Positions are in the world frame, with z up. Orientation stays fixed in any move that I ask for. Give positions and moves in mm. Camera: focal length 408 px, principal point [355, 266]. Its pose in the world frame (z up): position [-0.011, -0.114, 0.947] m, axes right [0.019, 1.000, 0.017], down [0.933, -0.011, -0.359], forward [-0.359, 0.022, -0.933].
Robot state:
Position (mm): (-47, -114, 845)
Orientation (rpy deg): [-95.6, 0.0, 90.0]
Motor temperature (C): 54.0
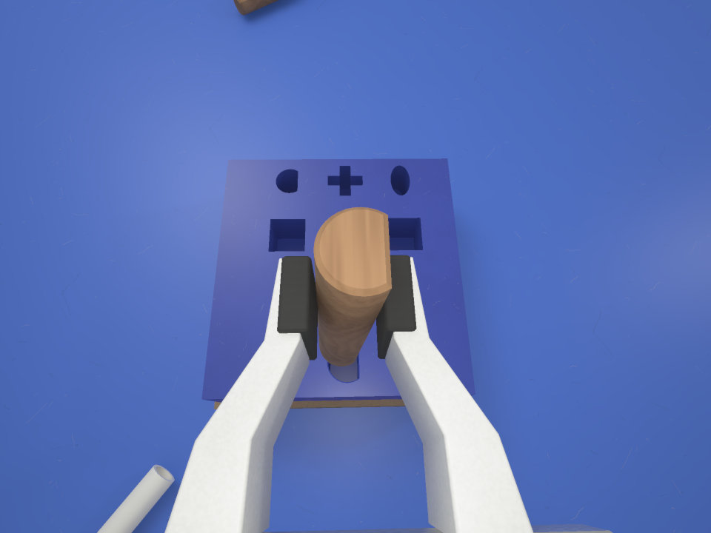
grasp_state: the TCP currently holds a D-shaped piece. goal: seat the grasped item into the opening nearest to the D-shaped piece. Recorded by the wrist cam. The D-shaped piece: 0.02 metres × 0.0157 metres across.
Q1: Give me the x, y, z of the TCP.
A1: (-47, -114, 845)
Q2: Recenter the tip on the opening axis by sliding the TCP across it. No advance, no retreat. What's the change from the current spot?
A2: (3, 3, 0)
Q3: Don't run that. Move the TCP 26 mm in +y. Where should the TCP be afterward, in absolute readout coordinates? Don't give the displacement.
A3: (-47, -88, 845)
